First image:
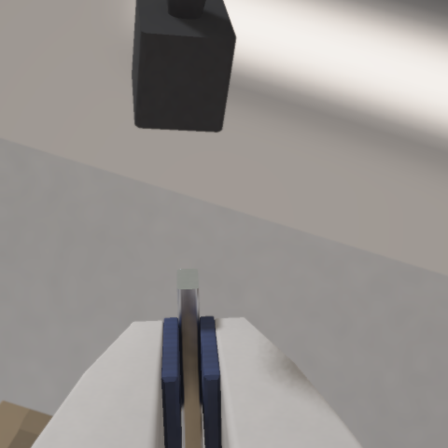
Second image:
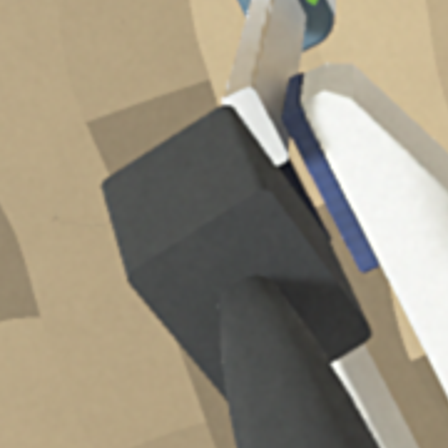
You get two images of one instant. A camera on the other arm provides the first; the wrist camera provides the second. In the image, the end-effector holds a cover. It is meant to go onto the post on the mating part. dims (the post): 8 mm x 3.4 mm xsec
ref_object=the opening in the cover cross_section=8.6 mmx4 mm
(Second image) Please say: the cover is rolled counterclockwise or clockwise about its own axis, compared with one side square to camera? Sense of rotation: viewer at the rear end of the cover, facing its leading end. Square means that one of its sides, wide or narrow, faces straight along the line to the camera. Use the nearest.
counterclockwise
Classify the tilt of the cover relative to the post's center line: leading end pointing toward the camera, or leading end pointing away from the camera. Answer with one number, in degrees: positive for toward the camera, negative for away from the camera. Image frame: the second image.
10
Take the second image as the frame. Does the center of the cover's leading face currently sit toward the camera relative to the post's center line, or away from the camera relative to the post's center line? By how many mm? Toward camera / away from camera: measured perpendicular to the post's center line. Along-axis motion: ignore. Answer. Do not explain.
toward, 0.3 mm
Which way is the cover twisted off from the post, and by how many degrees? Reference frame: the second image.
Counterclockwise, 5°
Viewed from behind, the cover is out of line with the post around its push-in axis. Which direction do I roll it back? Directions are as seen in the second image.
Clockwise
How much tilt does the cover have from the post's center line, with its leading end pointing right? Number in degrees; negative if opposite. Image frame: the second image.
-17
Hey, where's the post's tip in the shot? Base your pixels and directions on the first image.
[187, 278]
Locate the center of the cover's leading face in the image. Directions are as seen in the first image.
[174, 102]
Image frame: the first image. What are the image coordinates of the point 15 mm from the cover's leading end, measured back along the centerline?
[185, 2]
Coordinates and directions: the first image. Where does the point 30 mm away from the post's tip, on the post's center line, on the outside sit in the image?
[181, 88]
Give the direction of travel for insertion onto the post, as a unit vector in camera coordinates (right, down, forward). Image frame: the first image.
[0.02, 0.94, 0.33]
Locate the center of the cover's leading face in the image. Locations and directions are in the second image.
[218, 213]
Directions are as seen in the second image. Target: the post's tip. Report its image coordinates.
[255, 130]
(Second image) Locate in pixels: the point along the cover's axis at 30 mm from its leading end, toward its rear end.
[304, 439]
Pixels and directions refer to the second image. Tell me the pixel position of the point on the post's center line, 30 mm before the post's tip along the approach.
[235, 229]
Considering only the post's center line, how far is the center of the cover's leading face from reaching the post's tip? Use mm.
27.9 mm
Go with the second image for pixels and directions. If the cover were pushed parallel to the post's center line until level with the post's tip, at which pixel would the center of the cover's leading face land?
[239, 123]
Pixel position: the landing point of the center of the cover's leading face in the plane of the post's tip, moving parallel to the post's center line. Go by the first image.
[181, 275]
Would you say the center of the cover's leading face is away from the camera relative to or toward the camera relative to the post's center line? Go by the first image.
away
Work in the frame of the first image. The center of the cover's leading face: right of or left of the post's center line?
left
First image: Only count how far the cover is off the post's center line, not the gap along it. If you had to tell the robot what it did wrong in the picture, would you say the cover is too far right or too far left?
I'd say it's too far left.
